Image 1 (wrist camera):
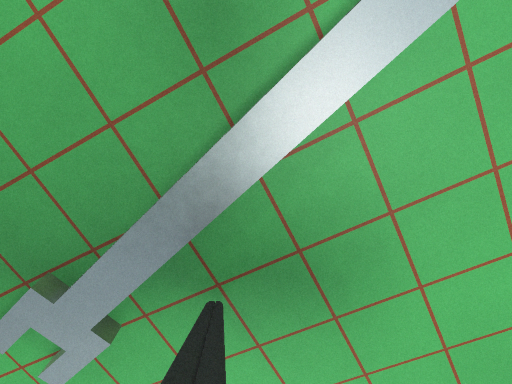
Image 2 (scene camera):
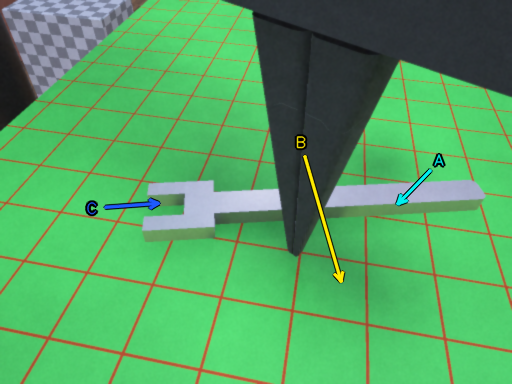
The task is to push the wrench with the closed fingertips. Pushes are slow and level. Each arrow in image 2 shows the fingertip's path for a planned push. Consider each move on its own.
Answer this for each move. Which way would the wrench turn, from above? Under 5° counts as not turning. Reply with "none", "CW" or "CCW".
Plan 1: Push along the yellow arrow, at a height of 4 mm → CW
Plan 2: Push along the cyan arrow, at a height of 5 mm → CW
